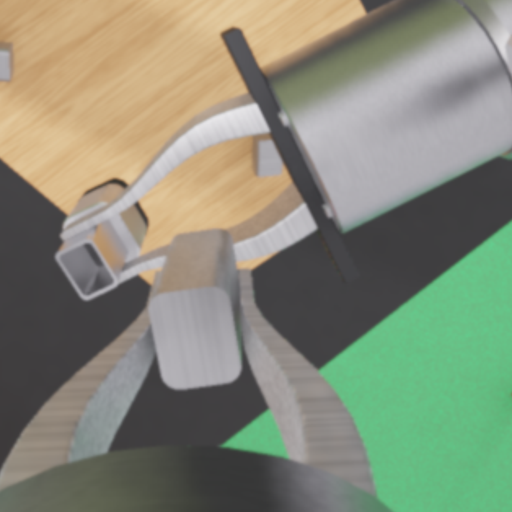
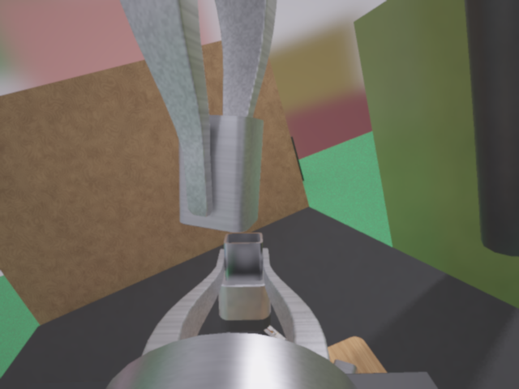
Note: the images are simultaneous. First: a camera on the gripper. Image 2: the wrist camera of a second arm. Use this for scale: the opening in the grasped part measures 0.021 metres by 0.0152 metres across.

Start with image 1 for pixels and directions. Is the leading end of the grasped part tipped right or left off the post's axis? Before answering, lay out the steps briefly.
Leading end at [205, 269]
30 mm back along its center line: [196, 329]
If it were straight, that would be at [202, 336]
The difference has a component of 7.3 px left
At about 4.44 px/mm, that's 7.3 / 4.44 = 1.6 mm
Its tail end leans asin(1.6 / 30) = 3° that way, so its leading end points right
So: right
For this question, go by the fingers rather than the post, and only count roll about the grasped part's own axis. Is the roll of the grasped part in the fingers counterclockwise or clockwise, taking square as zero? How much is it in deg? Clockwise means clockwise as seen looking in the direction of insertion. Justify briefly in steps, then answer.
Across its leading end, its midline runs from [174, 273] to [237, 264]
Square in the fingers, that would run from [174, 269] to [237, 268]
So it's rolled about 8° counterclockwise
So: 8° counterclockwise
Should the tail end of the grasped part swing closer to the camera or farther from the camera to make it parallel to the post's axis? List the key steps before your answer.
Leading end at [205, 269]
30 mm back along its center line: [196, 329]
If it were straight, that would be at [202, 336]
The difference has a component of 4.9 px closer to the camera
At about 3.96 px/mm, that's 4.9 / 3.96 = 1.2 mm
Its tail end leans asin(1.2 / 30) = 2° that way, so its leading end points farther from the camera
So: farther
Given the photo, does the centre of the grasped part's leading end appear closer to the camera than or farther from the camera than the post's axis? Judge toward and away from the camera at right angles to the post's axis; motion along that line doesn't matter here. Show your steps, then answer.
Image 1: leading end at [205, 269], post at [87, 269]
Image 2: leading end at [219, 220], post at [243, 237]
Let g be the gap along the axis, d the offset away from image 1's camera, and s the offset to the right in image 1
s ≈ 34.1 mm
In image 1 it looks -12.3 mm out along the axis: 0.53 g + 0.84 d - 0.15 s = -12.3
In image 2 it looks 6.1 mm out along the axis: 0.92 g + 0.28 d - 0.27 s = 6.1
Solving: g = 23.8 mm, d = -23.6 mm
So: closer
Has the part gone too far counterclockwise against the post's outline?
No
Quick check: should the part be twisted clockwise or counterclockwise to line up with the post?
counterclockwise
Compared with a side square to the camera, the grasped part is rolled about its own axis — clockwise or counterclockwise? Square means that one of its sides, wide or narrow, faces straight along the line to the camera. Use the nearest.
counterclockwise
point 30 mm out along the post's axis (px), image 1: [59, 325]
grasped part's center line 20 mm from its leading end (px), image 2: [221, 161]
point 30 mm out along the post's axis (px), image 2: [242, 180]
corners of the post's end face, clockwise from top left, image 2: [226, 233], [261, 232], [262, 243], [223, 243]
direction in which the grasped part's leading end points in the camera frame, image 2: [-0.06, 0.97, 0.22]
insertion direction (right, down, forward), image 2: [0.01, 0.97, 0.24]
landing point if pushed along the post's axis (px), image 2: [222, 283]
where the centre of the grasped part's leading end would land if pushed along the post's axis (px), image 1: [207, 231]
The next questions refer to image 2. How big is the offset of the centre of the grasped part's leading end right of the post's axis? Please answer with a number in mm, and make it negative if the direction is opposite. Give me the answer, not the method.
-9.4
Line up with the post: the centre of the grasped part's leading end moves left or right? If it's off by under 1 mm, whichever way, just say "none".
right
